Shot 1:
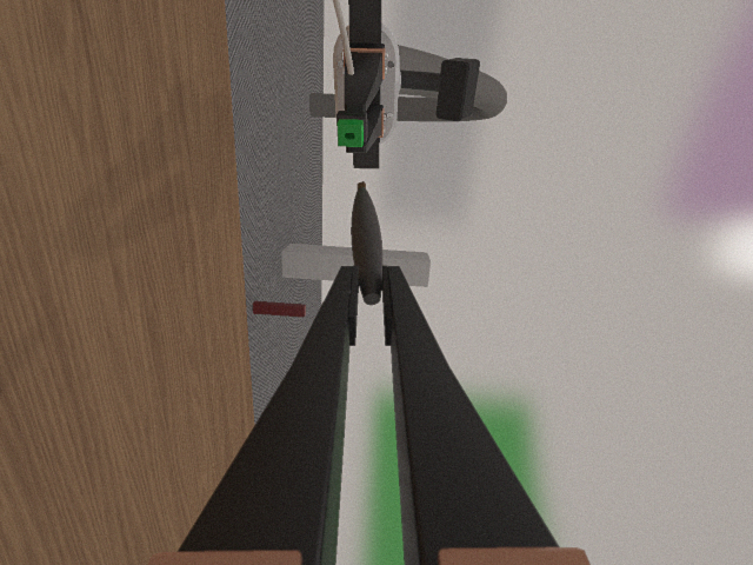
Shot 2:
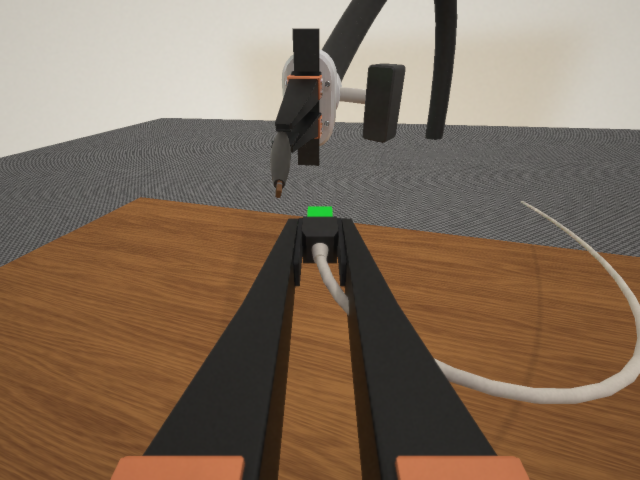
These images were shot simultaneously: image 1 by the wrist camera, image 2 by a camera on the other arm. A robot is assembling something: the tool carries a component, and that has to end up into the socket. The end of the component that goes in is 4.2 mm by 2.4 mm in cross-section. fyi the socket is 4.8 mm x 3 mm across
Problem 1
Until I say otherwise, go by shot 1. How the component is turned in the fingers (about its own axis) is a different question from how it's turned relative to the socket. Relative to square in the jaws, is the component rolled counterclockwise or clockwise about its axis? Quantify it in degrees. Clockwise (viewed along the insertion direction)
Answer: Unclear from this view: somewhere between 12° counterclockwise and 39° counterclockwise. A closer look or another angle would help.
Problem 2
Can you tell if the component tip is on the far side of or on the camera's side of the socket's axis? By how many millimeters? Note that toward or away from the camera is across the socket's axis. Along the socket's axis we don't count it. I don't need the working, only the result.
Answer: 17.1 mm to the far side
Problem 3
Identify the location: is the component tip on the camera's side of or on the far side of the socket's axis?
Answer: Far side
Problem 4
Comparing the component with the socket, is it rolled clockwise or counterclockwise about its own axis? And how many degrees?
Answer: Unclear from this view: somewhere between 9° counterclockwise and 37° counterclockwise. I'd look again from closer, or from another side.
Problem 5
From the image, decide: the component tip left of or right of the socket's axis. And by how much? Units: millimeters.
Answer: 10.4 mm right
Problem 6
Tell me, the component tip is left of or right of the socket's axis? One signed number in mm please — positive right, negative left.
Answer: 10.4
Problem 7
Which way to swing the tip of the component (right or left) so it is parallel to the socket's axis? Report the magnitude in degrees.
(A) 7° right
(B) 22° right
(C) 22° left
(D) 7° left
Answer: A
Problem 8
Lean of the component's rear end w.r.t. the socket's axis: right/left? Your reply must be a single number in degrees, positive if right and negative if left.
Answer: 7
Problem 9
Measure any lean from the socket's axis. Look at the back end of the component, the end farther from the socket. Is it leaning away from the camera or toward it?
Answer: Away
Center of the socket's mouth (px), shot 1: [349, 136]
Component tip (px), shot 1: [361, 184]
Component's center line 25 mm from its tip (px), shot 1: [363, 211]
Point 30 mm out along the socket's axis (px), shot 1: [343, 156]
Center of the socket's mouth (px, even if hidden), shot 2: [319, 218]
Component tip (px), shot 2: [278, 194]
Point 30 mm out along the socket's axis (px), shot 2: [319, 190]
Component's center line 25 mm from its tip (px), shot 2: [279, 170]
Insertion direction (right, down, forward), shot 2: [0.00, 0.54, -0.84]
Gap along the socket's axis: 12.3 mm
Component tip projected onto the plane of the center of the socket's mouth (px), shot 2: [275, 206]
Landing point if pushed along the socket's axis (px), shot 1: [362, 174]
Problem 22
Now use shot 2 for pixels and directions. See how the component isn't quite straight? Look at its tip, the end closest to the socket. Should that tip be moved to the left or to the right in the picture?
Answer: Left
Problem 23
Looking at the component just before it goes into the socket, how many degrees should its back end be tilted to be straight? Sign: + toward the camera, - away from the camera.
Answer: -5°
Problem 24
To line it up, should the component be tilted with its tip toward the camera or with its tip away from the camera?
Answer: Tilt it 5° with its tip toward the camera.
